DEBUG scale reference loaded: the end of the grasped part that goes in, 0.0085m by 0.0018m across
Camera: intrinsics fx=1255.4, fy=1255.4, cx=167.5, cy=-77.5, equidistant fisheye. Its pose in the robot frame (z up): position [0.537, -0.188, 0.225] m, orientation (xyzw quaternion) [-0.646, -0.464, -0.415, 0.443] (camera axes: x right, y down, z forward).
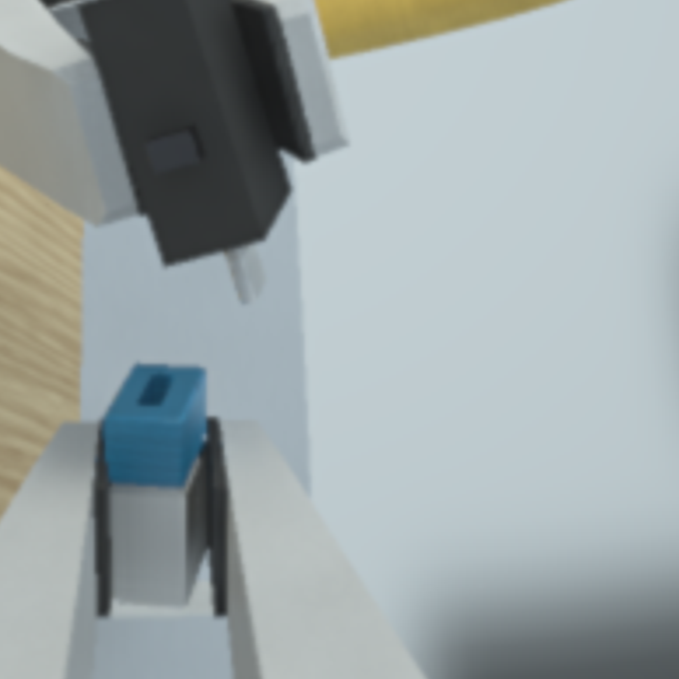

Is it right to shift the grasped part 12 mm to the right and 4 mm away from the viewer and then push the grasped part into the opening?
Not yet. That move goes the wrong way. Tilt the grasped part's rear end 17° to the right and 6° toward the viewer, pivoting on its leading end. Move the grasped part 12 mm to the left and 4 mm away from the viewer. Then guide it straight in.
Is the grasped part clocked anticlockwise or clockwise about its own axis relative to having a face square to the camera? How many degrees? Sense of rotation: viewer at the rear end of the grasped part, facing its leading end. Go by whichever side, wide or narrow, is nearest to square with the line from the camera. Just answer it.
14° clockwise
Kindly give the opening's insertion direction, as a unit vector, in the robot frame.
[0.98, -0.12, -0.18]
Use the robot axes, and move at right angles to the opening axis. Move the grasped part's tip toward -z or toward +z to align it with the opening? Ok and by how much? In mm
12 mm -z
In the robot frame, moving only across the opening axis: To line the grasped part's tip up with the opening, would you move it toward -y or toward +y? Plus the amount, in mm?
2 mm +y
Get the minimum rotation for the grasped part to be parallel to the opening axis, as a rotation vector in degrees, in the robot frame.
[2, 18, 2]
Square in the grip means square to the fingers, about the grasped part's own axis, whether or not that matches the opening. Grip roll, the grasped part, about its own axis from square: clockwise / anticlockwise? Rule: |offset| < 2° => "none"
clockwise
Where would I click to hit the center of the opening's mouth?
(156, 389)
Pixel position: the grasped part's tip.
(254, 292)
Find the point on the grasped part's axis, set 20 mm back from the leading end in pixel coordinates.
(200, 127)
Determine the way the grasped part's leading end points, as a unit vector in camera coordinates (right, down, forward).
[0.31, 0.95, -0.05]
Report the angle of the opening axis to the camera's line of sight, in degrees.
65
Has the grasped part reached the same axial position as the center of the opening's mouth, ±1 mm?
no
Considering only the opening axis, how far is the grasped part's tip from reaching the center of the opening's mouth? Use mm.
14 mm
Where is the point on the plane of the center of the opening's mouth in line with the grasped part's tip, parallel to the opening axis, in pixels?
(255, 402)
